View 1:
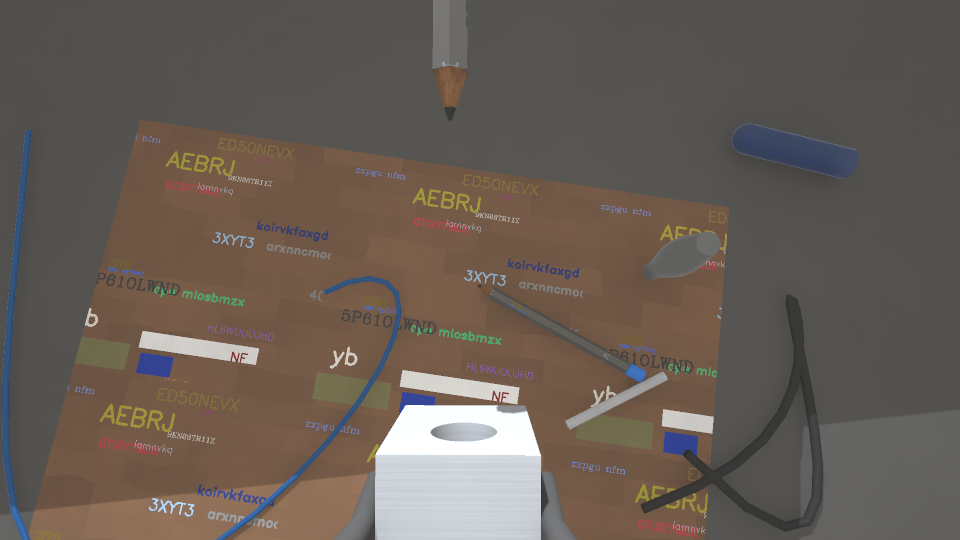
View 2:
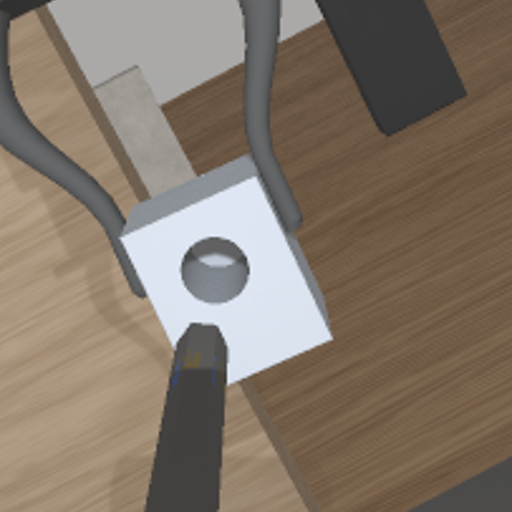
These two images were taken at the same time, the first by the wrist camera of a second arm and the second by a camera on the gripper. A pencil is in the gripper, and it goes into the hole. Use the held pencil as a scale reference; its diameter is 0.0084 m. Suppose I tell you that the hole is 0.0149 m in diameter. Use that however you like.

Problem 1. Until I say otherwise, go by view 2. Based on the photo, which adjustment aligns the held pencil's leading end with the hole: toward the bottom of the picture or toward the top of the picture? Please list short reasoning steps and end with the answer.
Leading end at [204, 327], hole at [215, 270]
Gap along the axis ≈ 68.0 mm
Pushed straight in, it lands at [214, 237]
Its miss has a component of 33.1 px toward the top of the picture
Scale that way ≈ 4.53 px/mm
Offset = 33.1 / 4.53 = 7.3 mm
So: down
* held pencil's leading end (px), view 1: [450, 120]
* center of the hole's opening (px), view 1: [463, 431]
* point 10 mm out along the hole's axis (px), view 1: [464, 386]
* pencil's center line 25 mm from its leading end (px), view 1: [451, 3]
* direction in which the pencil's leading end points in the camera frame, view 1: [-0.01, 1.00, -0.01]
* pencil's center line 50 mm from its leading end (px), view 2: [190, 437]
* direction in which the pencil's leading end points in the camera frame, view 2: [0.04, -0.13, 0.99]
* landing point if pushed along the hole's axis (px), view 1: [448, 440]
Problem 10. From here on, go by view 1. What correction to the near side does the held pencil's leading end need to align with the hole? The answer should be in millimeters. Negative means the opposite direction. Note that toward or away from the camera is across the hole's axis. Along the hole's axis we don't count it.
-6.5
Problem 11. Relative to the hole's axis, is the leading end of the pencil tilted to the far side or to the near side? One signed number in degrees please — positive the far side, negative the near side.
0
